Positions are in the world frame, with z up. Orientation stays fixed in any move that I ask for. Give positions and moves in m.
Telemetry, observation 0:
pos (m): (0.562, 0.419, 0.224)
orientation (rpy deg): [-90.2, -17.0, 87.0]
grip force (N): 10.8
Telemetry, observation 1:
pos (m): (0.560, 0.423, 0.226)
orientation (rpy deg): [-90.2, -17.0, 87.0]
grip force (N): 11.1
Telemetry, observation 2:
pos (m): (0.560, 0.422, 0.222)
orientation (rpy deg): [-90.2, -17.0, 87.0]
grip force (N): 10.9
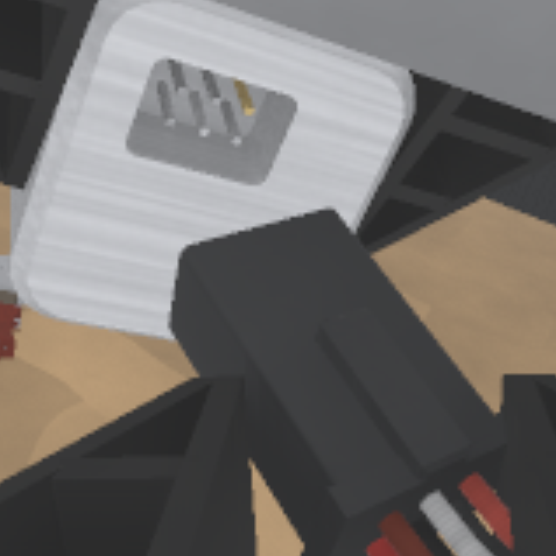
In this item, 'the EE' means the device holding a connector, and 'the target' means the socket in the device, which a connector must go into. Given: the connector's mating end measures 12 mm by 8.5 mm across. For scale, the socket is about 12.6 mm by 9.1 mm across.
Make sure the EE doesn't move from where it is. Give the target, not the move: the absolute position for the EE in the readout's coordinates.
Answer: (0.560, 0.422, 0.222)
